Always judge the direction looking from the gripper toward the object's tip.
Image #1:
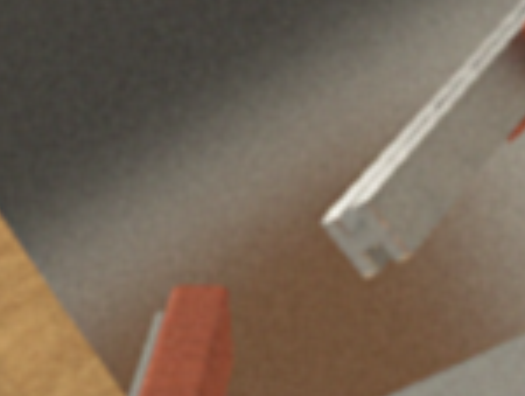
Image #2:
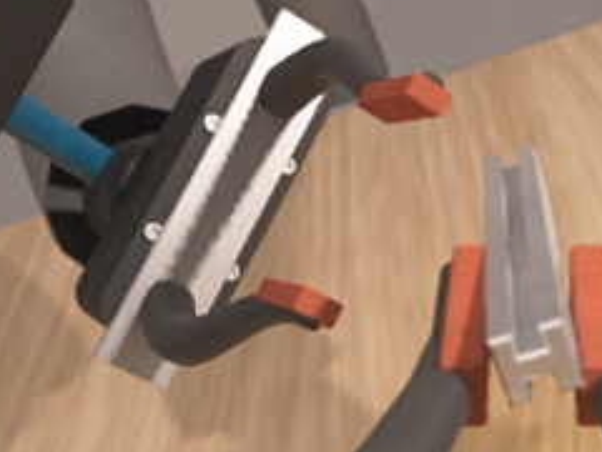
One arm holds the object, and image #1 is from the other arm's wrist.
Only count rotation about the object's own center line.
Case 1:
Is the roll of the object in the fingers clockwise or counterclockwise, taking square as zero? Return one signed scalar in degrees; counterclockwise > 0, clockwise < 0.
+17
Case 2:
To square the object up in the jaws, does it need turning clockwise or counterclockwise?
clockwise
